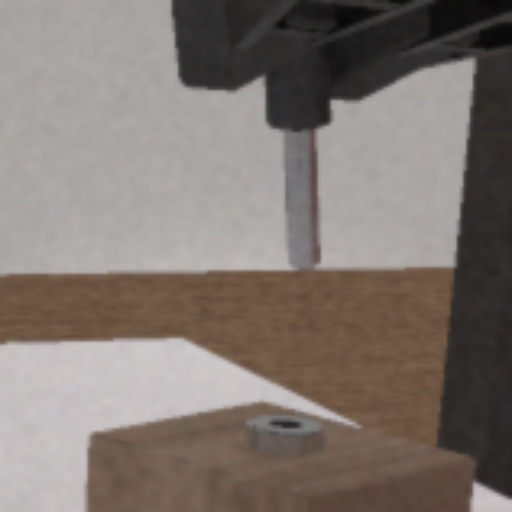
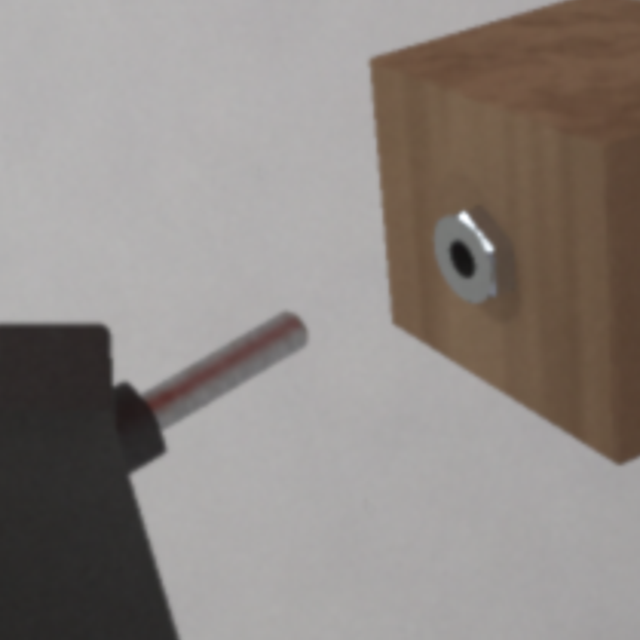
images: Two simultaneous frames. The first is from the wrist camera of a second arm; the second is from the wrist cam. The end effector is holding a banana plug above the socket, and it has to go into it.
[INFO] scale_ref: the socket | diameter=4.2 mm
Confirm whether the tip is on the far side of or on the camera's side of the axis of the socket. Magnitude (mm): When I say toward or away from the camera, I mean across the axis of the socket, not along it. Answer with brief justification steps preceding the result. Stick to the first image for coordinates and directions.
The first image: tip at (304, 266), socket at (286, 424)
The second image: tip at (299, 325), socket at (462, 259)
Let g be the gap along the axis, d the offset away from the first image's camera, and s the offset to the right in the first image
s ≈ 0.7 mm
In the first image it looks 19.5 mm out along the axis: 0.97 g + 0.23 d = 19.5
In the second image it looks 0.8 mm across the axis (down is positive): -0.99 d - 0.14 s = 0.8
Solving: g = 20.3 mm, d = -0.9 mm
Answer: camera's side, 0.9 mm
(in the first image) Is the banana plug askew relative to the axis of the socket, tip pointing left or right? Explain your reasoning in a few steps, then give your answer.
Tip at (304, 266)
20 mm back along its center line: (298, 105)
If it were straight, that would be at (317, 100)
The difference has a component of 18.6 px left
At about 8.37 px/mm, that's 18.6 / 8.37 = 2.2 mm
Its back end leans asin(2.2 / 20) = 6° that way, so its tip points right
Answer: right
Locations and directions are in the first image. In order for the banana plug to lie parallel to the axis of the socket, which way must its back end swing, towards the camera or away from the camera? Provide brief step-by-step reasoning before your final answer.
If it were straight, the banana plug would be seen about 80° from end-on
It's seen about 71° from end-on
Its back end leans 80 - 71 = 9° towards the camera, so its tip points away from the camera
Answer: away
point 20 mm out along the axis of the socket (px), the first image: (298, 266)
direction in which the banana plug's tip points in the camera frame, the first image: [0.04, 0.87, 0.50]
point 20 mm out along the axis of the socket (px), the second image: (295, 319)
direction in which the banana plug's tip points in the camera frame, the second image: [0.86, -0.44, 0.26]
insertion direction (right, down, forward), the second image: [0.91, -0.26, 0.31]
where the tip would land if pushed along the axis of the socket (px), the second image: (469, 264)
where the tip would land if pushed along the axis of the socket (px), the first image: (291, 426)
